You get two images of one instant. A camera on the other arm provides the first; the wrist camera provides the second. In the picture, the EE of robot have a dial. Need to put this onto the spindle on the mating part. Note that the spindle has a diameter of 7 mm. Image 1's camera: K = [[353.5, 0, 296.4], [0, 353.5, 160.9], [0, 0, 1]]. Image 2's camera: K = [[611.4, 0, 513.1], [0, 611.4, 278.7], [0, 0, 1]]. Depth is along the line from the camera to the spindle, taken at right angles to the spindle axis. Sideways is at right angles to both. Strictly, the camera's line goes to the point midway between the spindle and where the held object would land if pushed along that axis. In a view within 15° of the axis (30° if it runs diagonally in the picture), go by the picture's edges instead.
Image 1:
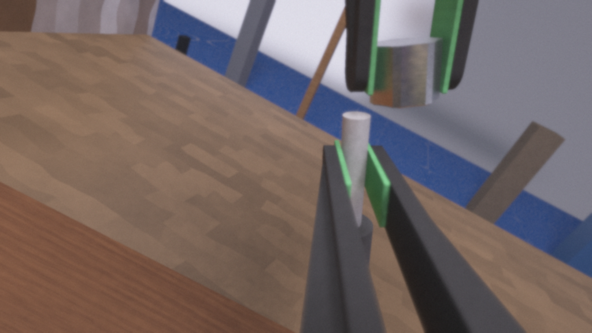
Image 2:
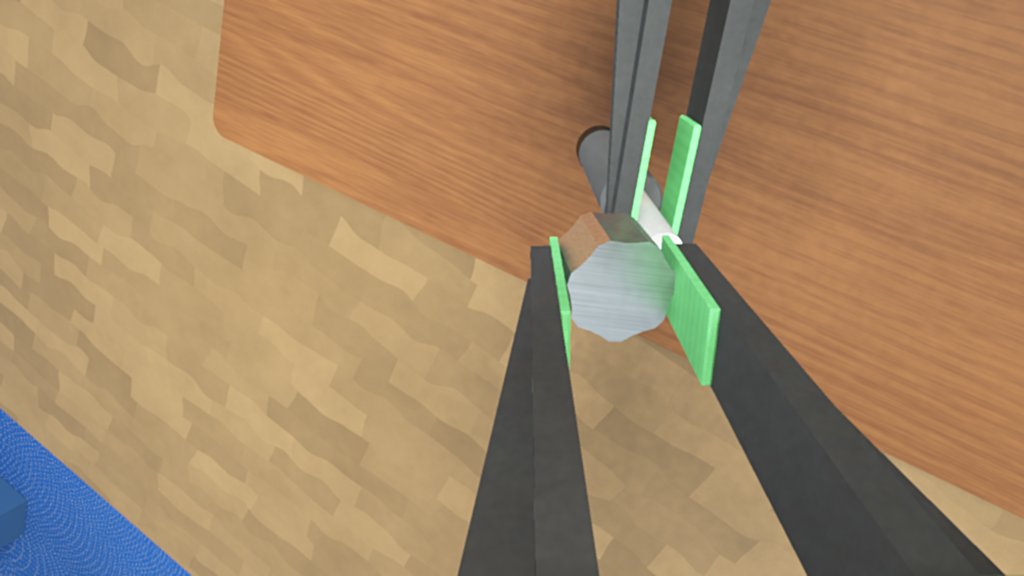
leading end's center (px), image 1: [402, 99]
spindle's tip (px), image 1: [356, 115]
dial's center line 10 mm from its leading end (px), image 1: [403, 57]
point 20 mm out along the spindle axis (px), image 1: [362, 30]
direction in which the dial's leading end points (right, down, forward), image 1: [0.10, 0.91, 0.39]
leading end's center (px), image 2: [601, 256]
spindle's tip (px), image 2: [663, 251]
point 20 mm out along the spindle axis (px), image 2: [693, 300]
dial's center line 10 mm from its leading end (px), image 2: [616, 281]
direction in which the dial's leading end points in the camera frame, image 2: [-0.09, -0.41, 0.91]
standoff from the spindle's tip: 4 mm
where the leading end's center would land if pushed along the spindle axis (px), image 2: [598, 248]
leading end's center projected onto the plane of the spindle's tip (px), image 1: [400, 114]
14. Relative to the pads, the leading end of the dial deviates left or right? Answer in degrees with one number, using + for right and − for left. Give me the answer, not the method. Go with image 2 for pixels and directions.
-6
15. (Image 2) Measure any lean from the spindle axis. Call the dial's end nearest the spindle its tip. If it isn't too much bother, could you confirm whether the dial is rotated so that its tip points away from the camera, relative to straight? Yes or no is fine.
No
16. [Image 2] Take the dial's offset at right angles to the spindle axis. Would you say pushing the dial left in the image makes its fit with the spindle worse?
Yes
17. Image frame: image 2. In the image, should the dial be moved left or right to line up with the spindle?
Right
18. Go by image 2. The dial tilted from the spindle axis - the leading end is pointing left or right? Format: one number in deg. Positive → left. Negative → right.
4
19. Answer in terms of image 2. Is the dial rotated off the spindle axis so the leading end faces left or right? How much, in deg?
4 degrees left
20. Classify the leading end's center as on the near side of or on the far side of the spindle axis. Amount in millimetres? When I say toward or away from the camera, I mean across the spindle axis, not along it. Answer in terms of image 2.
6 mm to the near side
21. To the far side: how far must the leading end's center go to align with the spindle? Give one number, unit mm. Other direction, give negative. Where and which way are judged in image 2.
6
